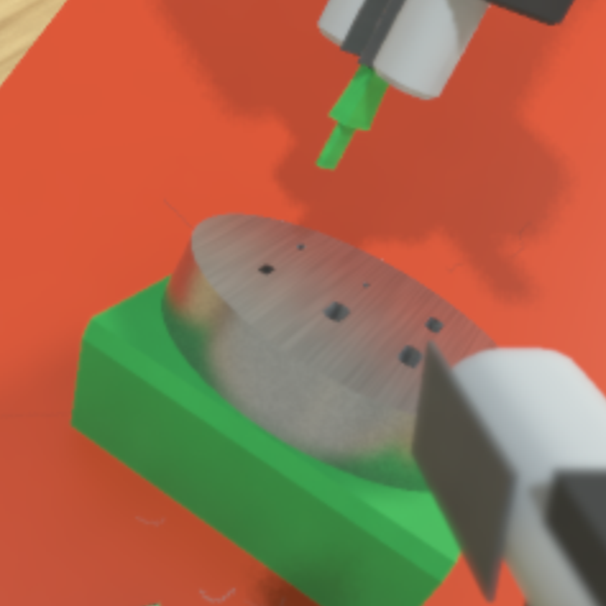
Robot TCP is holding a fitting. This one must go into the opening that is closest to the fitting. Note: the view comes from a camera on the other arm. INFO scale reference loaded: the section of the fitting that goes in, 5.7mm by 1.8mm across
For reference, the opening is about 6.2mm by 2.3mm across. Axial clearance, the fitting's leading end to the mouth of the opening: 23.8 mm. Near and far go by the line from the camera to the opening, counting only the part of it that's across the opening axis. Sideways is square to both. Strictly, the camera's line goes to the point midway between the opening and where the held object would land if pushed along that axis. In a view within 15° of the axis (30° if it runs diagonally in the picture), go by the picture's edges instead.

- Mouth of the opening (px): (266, 269)
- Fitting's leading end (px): (324, 166)
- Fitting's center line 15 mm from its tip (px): (361, 99)
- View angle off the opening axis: 69 degrees
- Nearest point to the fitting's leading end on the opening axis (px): (319, 168)
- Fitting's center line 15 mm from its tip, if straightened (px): (360, 99)
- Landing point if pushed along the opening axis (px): (272, 266)
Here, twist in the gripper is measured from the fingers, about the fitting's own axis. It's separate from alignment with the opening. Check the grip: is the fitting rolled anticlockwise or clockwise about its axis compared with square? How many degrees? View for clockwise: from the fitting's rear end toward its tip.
Unclear from this view: somewhere between 10 degrees anticlockwise and 51 degrees anticlockwise. I'd look again from closer, or from another side.
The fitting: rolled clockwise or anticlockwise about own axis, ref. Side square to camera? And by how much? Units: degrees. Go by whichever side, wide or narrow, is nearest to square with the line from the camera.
Can't tell exactly from this view: somewhere between 39 degrees clockwise and 2 degrees anticlockwise. I'd look again from closer, or from another side.
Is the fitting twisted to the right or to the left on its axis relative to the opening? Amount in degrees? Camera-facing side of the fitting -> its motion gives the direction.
Can't tell exactly from this view: somewhere between 50 degrees left and 8 degrees left. I'd look again from closer, or from another side.
